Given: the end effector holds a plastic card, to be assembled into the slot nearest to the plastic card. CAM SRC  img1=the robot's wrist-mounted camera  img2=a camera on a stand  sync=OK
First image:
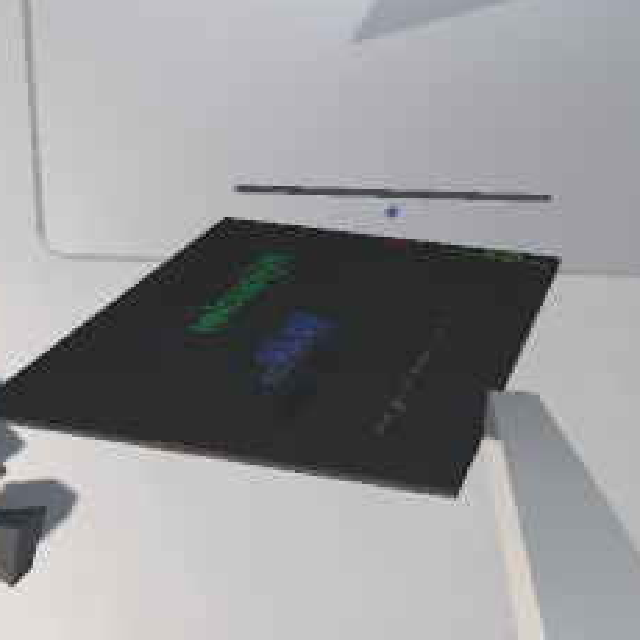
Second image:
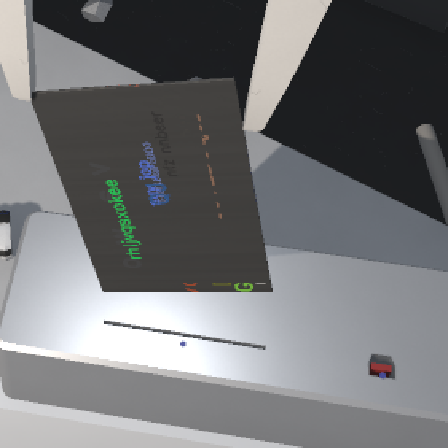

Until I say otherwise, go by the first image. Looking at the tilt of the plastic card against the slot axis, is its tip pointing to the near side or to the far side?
Far side

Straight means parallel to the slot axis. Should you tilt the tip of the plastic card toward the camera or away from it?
toward

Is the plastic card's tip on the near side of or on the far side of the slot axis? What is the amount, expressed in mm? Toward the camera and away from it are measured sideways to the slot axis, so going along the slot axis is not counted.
Near side, 2 mm

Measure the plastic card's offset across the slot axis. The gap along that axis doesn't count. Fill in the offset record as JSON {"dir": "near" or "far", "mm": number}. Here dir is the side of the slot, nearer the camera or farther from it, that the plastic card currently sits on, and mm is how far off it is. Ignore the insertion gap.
{"dir": "near", "mm": 2}

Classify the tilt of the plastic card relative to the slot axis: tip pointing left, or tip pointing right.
Right

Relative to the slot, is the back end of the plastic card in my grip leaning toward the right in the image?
No

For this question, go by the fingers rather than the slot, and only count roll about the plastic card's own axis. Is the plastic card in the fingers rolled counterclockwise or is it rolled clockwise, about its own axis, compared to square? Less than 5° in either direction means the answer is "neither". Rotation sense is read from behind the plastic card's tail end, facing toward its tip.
neither
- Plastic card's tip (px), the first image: [388, 239]
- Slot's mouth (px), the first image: [393, 193]
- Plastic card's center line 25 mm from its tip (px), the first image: [347, 284]
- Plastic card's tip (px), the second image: [185, 291]
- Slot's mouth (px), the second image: [184, 334]
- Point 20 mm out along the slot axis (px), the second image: [189, 305]
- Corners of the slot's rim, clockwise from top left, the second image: [106, 320], [262, 345], [262, 349], [106, 324]
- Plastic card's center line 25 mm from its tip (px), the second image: [171, 240]
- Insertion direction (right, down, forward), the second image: [-0.02, 0.66, 0.75]
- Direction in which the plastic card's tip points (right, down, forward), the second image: [0.23, 0.73, 0.64]
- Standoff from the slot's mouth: 25 mm
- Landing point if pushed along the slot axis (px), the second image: [178, 329]
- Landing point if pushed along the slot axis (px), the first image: [382, 184]

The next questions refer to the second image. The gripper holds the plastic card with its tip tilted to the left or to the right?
The tip is tilted to the right.

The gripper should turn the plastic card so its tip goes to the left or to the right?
So the tip goes to the left.
